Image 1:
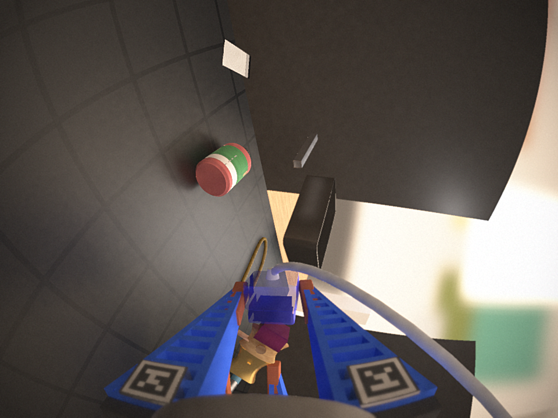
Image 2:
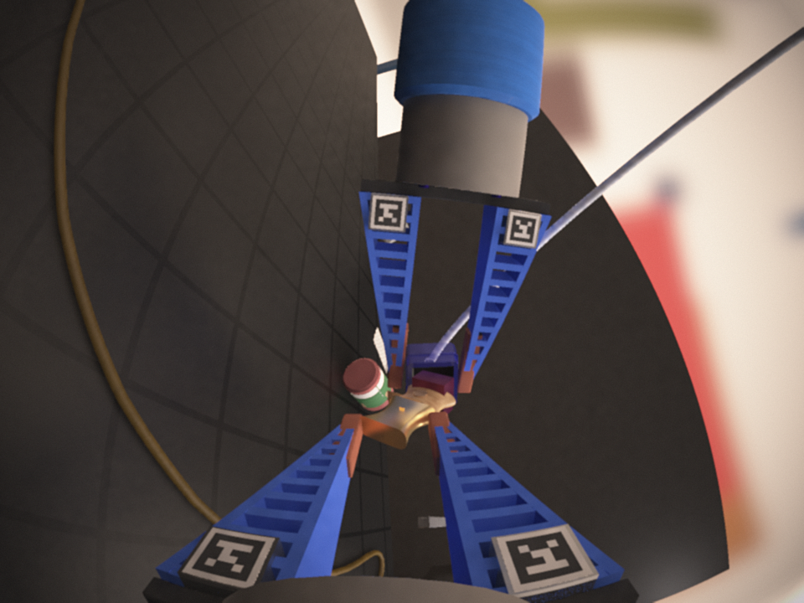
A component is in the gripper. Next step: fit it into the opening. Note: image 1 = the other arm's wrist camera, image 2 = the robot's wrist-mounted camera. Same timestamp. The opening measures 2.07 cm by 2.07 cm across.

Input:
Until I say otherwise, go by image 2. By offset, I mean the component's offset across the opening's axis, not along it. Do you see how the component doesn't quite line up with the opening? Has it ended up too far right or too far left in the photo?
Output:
It's ended up too far right.

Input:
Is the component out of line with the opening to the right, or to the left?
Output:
right

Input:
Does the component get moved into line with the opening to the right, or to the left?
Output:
left

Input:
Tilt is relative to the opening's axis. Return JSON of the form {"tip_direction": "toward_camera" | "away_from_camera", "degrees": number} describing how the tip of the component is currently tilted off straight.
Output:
{"tip_direction": "away_from_camera", "degrees": 10}

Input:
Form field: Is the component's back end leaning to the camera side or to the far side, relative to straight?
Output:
The back end leans 10° to the camera side.

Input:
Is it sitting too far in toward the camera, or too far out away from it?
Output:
Too far in toward the camera

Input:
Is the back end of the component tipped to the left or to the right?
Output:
left

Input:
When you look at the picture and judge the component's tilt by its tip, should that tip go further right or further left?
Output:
The tip should go further left.
